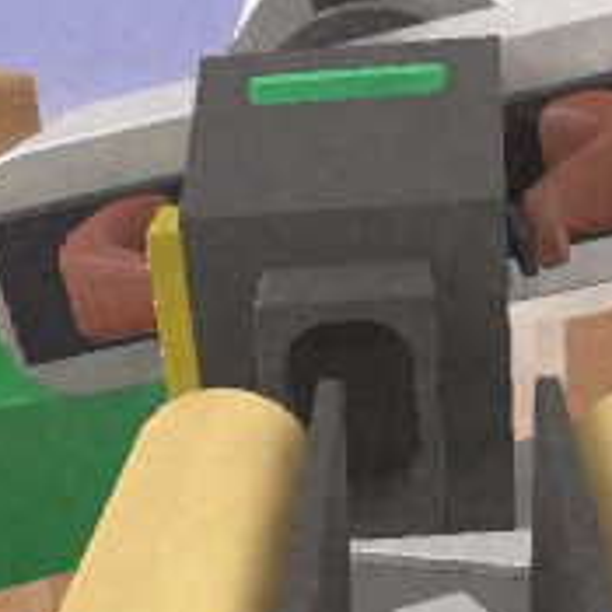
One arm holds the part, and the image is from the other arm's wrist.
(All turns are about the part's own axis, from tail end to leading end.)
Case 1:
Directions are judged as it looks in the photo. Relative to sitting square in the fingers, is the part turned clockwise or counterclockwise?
Clockwise

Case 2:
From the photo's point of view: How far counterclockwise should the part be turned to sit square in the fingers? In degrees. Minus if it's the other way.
9

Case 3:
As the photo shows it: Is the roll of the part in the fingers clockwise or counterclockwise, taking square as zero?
Clockwise

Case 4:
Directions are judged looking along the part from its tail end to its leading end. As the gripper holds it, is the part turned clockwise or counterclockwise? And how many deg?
9 degrees counterclockwise

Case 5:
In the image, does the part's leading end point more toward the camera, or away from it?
Toward
